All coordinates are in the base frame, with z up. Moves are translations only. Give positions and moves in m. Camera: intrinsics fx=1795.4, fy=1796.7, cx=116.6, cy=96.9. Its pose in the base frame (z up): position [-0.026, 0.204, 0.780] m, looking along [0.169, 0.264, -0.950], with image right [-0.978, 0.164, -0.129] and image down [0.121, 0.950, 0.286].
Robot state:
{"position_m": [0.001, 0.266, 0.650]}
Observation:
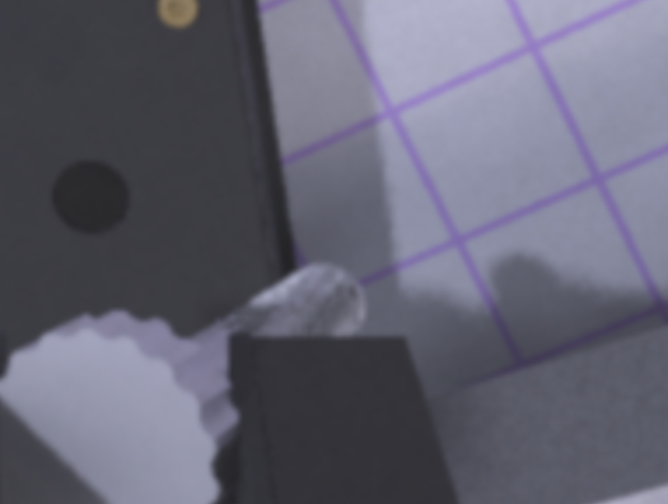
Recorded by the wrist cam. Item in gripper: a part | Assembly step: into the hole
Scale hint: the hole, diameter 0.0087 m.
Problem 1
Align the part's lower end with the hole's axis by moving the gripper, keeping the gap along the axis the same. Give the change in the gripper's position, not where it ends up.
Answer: [0.025, -0.007, 0.000]

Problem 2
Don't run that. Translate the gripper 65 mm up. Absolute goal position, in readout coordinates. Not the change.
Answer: [0.001, 0.266, 0.715]
